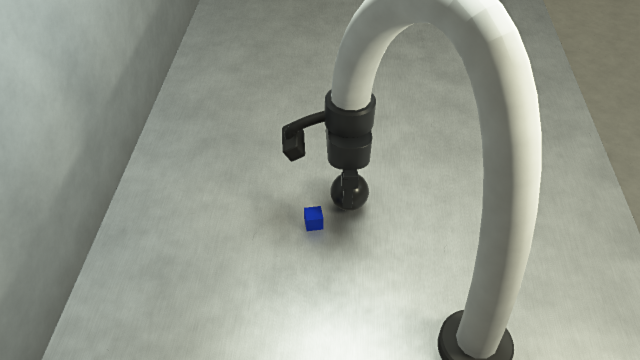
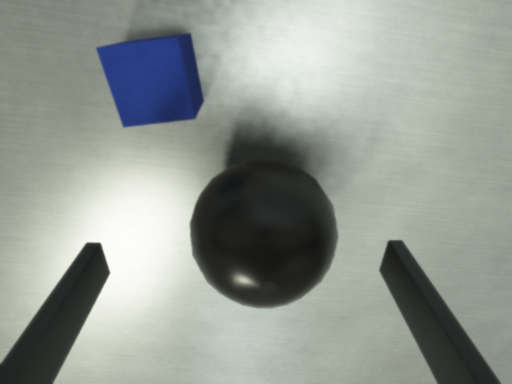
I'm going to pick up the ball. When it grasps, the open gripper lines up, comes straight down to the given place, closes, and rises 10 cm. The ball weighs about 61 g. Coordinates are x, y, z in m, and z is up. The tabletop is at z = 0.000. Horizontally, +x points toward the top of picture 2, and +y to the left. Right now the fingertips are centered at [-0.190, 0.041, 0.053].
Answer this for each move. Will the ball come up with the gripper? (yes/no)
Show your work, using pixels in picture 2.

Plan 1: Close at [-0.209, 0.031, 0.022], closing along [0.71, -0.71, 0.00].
Open fingertips: [205, 289] and [350, 176]
Their height above the table: 0.022 m
Way in: clear.
The fingers overlap it by 0.036 m from their tips.
Width at the pads: 0.057 m
Once gripped, the pads press on it about 10° from head-on.
Weight: about 61 g
Center of mass: [263, 230], 0.009 m horizontally from the middle of where it's gripped
The pads can hold that.
Answer: yes
